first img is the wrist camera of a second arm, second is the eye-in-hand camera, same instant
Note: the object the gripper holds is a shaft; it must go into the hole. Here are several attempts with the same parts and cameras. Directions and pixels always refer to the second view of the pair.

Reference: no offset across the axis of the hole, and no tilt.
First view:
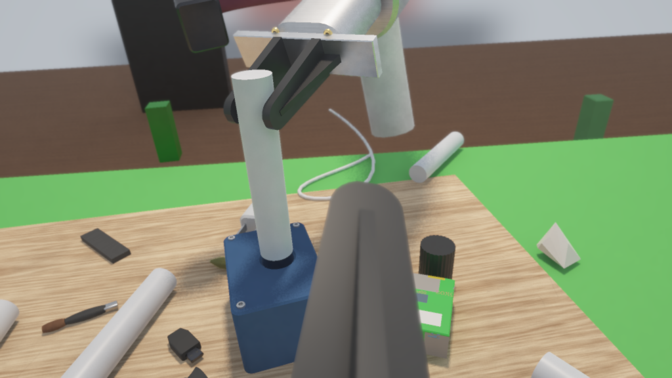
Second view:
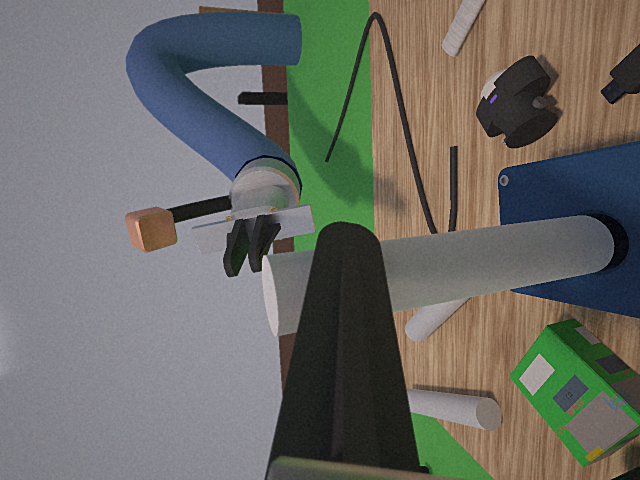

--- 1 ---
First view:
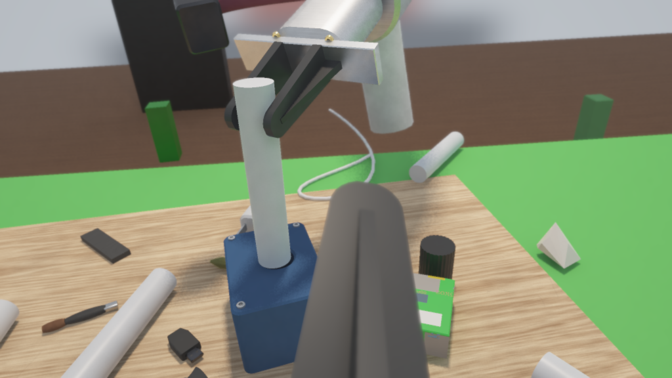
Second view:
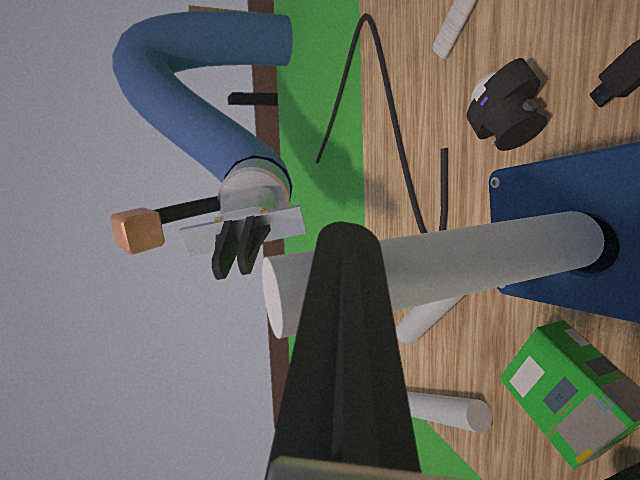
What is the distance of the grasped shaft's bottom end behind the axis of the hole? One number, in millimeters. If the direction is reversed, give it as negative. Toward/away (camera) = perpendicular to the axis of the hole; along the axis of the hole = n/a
1.8
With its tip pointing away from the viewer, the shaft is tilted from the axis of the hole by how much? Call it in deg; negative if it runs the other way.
0
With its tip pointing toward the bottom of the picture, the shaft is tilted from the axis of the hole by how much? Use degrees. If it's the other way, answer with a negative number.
-1
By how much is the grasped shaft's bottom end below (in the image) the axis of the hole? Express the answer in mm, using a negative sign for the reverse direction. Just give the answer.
-2.5

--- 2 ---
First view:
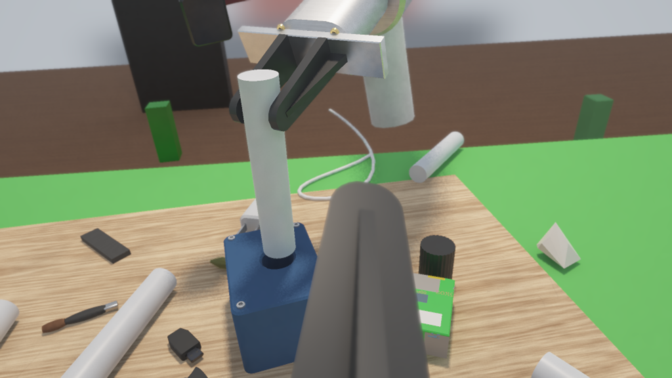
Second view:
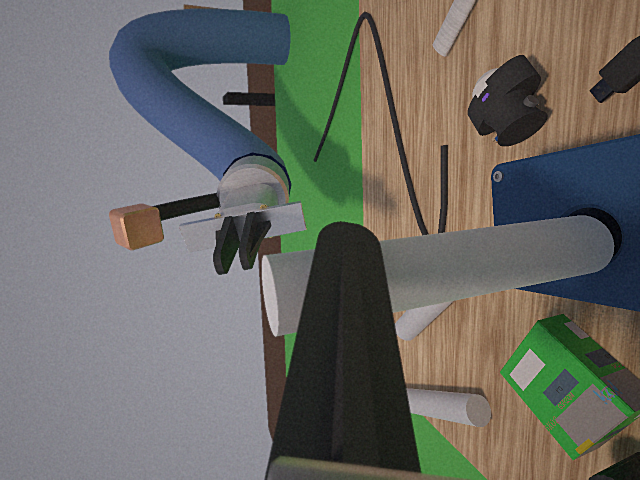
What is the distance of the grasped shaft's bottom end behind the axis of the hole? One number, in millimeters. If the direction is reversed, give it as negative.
-1.4
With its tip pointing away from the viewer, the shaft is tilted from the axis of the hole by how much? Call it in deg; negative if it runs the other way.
-3
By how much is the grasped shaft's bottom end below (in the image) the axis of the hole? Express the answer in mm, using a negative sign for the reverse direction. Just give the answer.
2.4

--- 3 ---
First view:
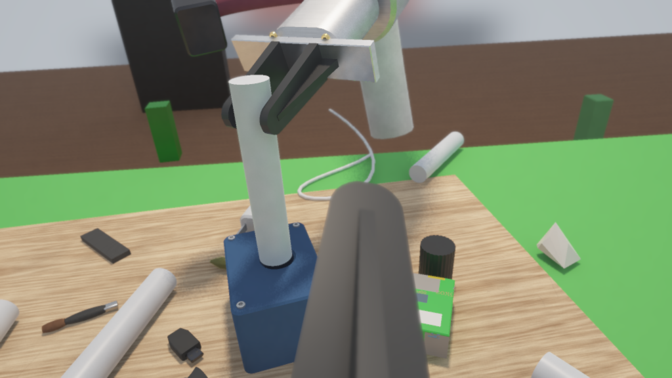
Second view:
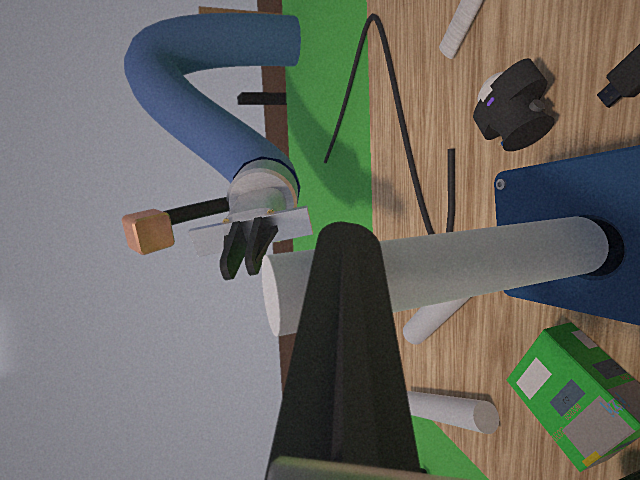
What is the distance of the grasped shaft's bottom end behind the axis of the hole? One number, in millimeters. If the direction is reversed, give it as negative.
1.6
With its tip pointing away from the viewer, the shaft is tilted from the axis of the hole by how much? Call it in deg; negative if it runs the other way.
1
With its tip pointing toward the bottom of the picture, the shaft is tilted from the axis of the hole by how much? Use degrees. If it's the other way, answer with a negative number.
0
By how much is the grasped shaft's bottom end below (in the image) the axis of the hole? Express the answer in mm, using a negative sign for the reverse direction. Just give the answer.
-1.5

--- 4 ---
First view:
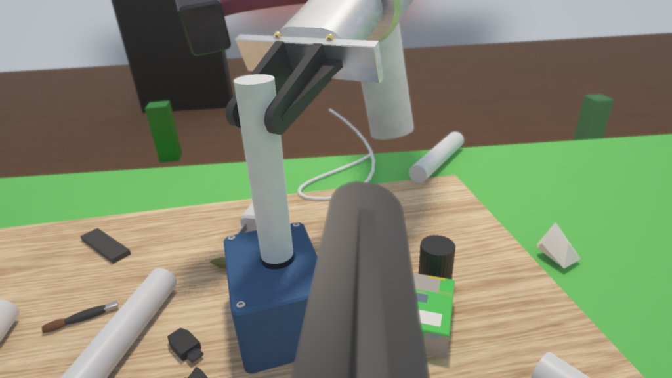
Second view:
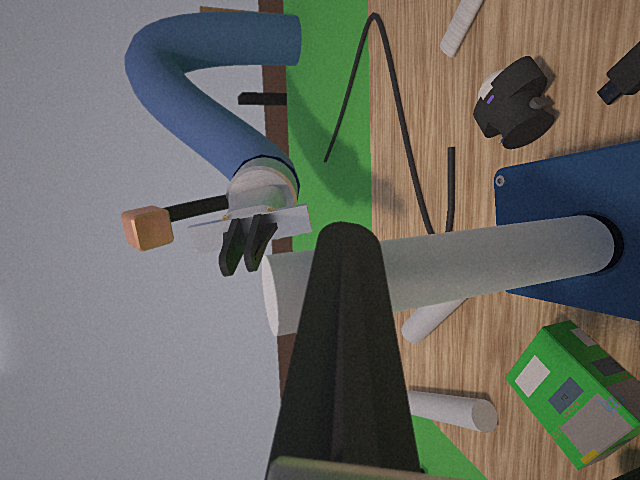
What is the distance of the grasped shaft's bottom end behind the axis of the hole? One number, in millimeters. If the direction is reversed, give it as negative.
0.0
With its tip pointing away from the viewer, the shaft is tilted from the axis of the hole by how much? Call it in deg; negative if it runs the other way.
0
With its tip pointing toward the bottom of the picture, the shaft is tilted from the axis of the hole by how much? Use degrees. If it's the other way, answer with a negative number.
0
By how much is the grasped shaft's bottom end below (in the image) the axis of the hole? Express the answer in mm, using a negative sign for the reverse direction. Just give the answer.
0.0
